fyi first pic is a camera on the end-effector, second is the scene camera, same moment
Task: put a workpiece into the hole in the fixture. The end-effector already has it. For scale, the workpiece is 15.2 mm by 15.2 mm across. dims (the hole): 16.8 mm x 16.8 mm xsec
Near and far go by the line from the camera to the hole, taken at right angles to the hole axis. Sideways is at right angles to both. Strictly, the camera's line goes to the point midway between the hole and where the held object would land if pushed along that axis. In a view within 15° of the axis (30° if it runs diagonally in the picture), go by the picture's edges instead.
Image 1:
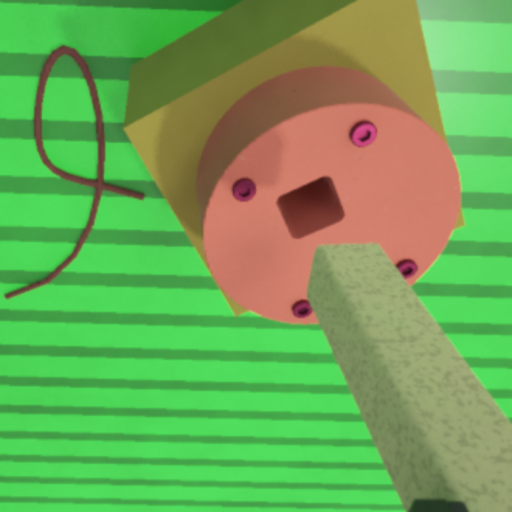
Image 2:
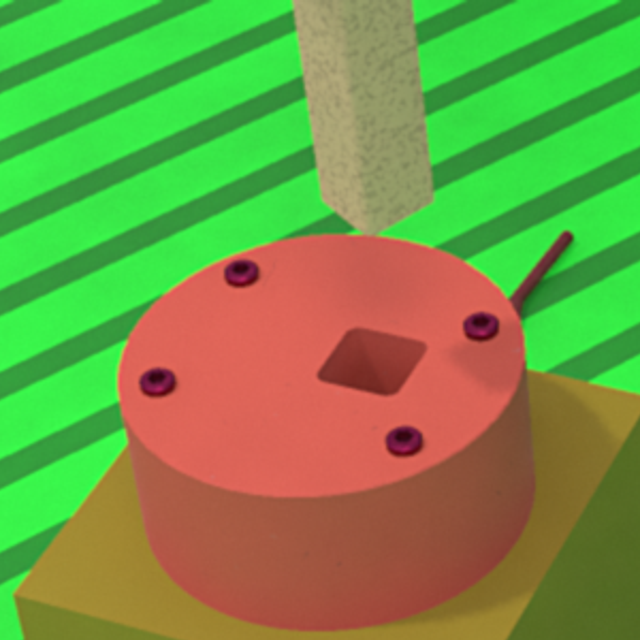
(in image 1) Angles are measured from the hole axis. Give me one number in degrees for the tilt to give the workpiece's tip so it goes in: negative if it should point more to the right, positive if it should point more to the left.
-3.4°
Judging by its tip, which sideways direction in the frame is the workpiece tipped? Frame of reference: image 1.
Left
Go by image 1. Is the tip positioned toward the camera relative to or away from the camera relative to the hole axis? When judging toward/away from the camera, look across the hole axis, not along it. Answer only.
Toward
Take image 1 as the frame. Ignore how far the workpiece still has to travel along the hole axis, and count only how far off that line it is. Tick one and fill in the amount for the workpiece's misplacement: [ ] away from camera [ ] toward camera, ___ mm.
Toward camera, 5.3 mm
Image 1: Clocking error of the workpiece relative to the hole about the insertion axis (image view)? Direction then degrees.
CW 28.4 deg
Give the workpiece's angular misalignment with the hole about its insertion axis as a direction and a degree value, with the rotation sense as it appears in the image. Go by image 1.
clockwise 28.4 deg
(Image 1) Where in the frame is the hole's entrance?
(310, 208)
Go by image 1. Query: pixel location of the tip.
(342, 271)
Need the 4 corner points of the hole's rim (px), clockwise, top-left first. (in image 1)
(273, 198), (330, 172), (347, 218), (293, 241)
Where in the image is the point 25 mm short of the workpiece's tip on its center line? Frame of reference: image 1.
(382, 341)
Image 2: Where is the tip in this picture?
(378, 198)
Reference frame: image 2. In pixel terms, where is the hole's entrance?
(372, 361)
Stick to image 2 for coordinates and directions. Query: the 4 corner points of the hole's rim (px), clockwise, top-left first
(351, 325), (432, 343), (394, 398), (312, 379)
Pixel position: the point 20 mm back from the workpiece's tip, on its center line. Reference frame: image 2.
(366, 108)
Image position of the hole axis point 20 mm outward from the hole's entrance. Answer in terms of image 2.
(362, 275)
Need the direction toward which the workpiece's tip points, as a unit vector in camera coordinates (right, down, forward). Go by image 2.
[0.09, 0.66, 0.74]
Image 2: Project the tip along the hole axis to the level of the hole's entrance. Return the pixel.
(397, 368)
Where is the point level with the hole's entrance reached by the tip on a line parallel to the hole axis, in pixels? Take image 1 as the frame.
(306, 193)
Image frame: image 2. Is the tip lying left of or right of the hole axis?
Right
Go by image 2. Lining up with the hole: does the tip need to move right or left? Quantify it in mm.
Left, 4.4 mm
